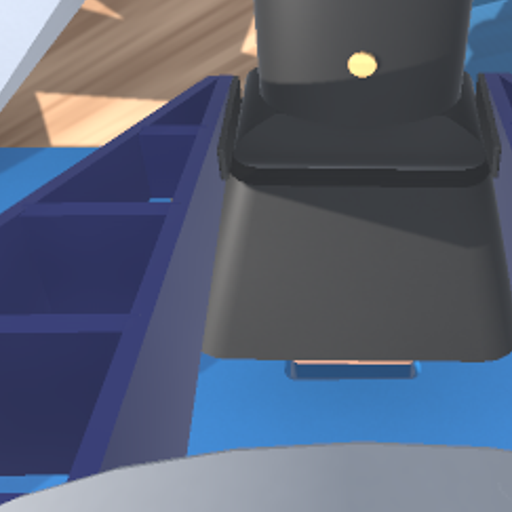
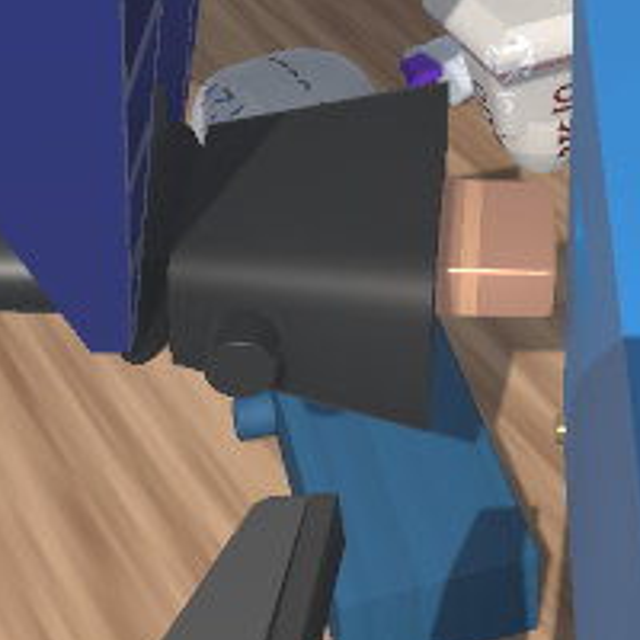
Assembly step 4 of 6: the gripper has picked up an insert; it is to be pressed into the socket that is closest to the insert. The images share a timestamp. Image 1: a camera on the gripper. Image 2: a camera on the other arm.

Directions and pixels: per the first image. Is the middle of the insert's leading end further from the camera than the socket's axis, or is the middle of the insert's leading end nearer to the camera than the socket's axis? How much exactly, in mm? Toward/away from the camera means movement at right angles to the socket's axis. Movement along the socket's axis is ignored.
1 mm nearer
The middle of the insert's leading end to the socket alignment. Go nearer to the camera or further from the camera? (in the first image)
further
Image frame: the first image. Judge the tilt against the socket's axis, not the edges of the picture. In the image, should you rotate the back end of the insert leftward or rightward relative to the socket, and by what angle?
Leftward, 2°
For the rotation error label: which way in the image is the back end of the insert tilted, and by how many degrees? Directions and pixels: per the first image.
Right, 2°
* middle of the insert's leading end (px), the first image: [353, 346]
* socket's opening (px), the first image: [352, 354]
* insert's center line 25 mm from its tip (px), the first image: [355, 257]
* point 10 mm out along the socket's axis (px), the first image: [351, 320]
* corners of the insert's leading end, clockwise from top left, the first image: [297, 328], [409, 329], [411, 364], [295, 363]
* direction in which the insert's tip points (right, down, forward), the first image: [-0.01, 0.77, 0.64]
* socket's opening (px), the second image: [581, 255]
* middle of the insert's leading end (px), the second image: [552, 248]
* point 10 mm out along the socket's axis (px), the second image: [512, 256]
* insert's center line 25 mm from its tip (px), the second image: [376, 243]
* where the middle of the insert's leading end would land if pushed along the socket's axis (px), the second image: [581, 247]
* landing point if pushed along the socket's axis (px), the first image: [353, 360]
